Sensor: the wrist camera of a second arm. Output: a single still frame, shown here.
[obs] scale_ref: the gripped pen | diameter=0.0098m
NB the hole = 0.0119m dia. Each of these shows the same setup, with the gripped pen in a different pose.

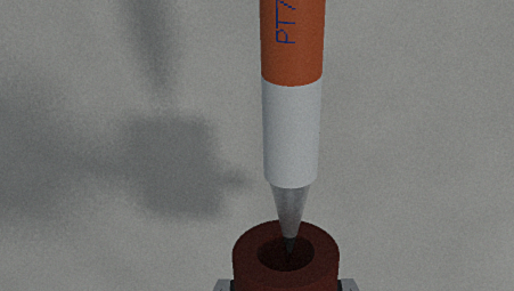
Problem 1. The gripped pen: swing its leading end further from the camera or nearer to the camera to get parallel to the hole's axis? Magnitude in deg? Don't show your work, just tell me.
0°
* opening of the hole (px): [285, 251]

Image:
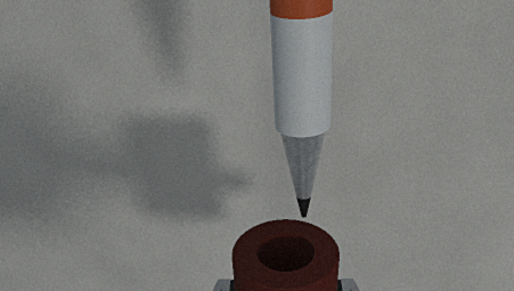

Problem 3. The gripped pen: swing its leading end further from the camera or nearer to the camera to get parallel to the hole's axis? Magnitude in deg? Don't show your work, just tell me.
further, 5°
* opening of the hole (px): [285, 251]

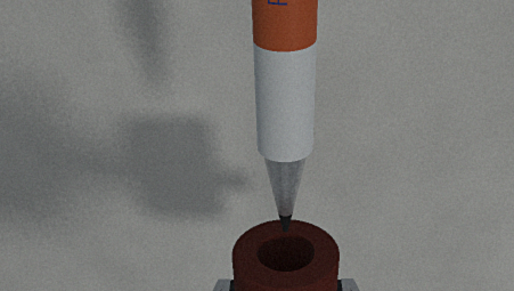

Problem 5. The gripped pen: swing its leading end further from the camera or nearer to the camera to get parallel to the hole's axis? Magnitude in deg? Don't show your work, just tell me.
0°
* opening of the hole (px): [285, 251]

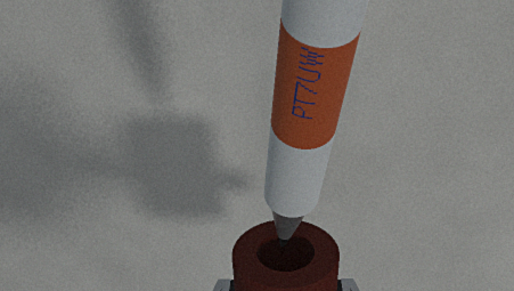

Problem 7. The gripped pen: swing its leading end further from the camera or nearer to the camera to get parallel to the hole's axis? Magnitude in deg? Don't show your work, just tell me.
nearer, 21°
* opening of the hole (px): [285, 251]

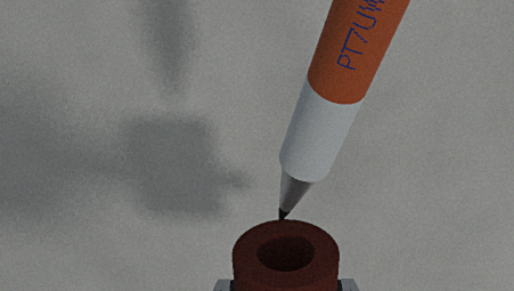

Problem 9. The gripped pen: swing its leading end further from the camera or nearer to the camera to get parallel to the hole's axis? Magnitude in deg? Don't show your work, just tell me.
nearer, 16°
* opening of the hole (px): [285, 251]

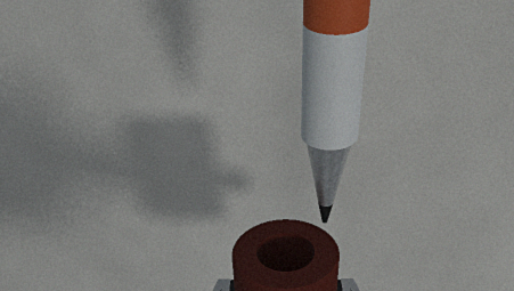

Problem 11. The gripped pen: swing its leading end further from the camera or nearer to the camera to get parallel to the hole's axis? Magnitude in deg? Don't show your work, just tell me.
0°
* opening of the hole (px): [285, 251]

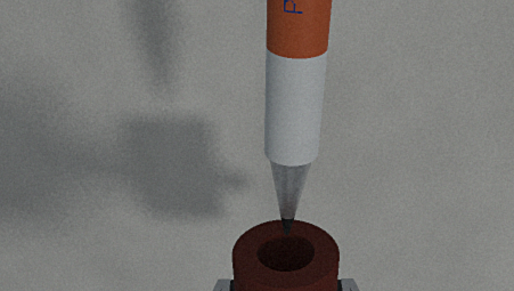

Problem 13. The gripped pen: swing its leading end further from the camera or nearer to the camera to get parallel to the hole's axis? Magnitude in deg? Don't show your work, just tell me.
further, 1°
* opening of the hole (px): [285, 251]

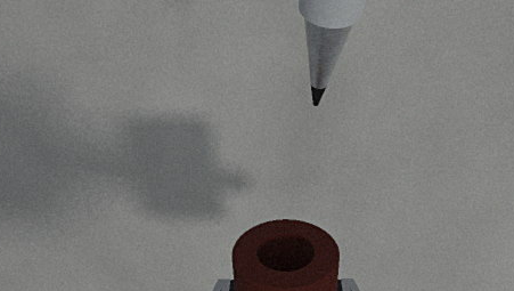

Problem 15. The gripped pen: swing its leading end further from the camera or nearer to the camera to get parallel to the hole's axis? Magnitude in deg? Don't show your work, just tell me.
nearer, 15°
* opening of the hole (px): [285, 251]
